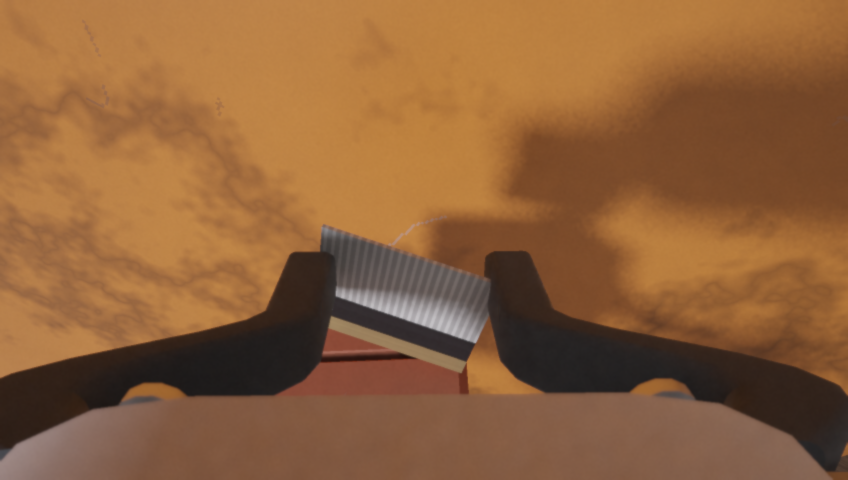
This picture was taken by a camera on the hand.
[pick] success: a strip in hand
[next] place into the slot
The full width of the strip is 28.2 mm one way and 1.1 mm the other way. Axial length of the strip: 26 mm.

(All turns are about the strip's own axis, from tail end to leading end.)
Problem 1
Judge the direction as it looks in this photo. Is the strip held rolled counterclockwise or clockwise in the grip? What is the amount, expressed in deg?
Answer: clockwise, 16.1 degrees

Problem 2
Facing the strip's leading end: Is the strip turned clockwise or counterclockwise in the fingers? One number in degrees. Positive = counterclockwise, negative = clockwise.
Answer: 16.1

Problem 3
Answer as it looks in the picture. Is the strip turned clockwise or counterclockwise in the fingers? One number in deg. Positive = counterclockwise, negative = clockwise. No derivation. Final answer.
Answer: -16.1

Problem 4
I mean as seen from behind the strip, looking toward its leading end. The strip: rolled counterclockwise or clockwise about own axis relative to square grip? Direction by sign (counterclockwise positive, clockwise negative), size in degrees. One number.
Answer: -16.1
